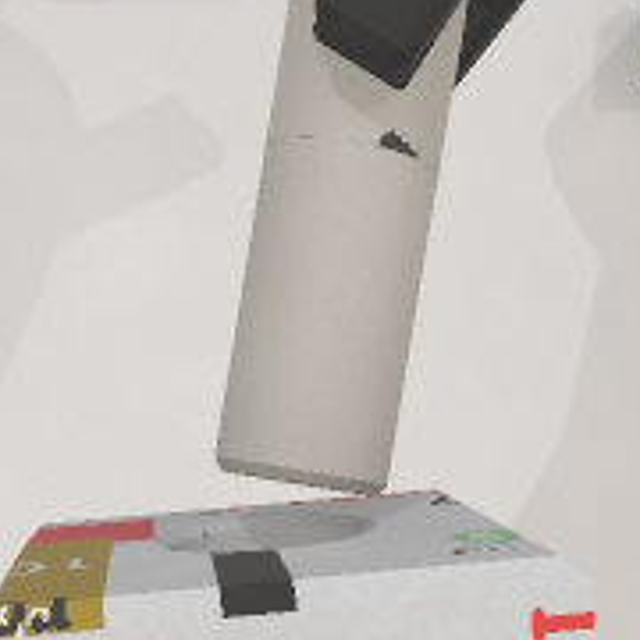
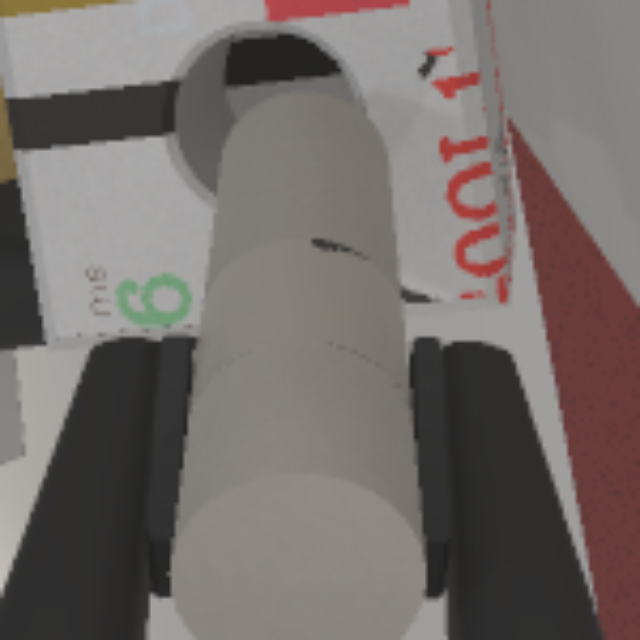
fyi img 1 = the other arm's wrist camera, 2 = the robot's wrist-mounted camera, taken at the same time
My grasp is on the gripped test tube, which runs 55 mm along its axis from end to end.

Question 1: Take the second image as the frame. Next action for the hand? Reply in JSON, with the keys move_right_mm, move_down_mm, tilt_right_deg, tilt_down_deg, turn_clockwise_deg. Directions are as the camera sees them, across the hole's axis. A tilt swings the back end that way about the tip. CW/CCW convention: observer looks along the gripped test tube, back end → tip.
{"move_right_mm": -4.2, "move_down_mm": -2.9, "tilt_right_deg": -8, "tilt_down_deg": -13, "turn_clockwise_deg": 0}
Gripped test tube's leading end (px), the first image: x=298, y=483
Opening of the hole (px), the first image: x=264, y=532
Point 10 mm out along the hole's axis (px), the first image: x=255, y=410
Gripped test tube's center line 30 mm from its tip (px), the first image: x=356, y=134
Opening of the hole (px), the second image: x=264, y=123
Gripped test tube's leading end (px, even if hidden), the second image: x=305, y=164
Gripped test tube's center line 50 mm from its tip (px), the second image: x=299, y=526
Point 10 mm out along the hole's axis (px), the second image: x=244, y=145
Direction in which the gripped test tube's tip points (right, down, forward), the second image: [-0.01, -0.38, 0.93]
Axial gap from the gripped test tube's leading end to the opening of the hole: 3 mm
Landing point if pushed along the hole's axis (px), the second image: x=310, y=156
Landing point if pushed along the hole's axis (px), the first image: x=301, y=522
